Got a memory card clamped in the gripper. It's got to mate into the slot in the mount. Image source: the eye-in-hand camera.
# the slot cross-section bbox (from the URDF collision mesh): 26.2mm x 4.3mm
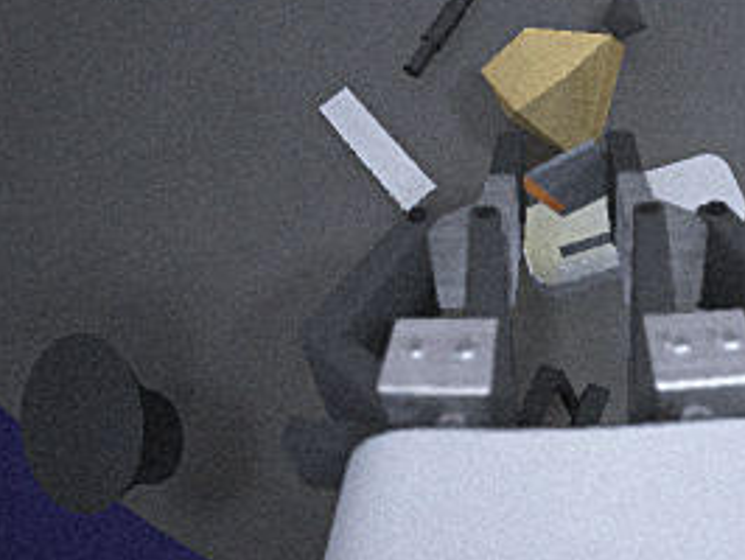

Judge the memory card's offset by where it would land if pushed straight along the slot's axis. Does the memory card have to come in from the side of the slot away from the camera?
Yes
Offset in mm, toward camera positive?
-3 mm
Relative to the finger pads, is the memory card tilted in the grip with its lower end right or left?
Right
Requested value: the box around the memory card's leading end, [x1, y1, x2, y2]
[560, 178, 629, 218]
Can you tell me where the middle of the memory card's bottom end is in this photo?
(594, 198)
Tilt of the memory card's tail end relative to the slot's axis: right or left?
Left
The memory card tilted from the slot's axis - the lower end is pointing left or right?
Right
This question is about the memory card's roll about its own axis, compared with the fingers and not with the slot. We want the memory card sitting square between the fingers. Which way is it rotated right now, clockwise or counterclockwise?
Right now it's rotated counterclockwise, by 19°.
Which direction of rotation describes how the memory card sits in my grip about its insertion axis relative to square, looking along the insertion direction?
Counterclockwise
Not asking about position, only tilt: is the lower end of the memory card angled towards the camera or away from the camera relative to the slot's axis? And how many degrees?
7 degrees away
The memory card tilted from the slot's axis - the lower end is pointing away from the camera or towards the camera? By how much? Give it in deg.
7 degrees away
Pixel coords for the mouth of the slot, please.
(595, 241)
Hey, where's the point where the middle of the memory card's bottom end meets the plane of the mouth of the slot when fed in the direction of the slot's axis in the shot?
(592, 232)
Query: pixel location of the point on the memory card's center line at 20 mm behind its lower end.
(570, 176)
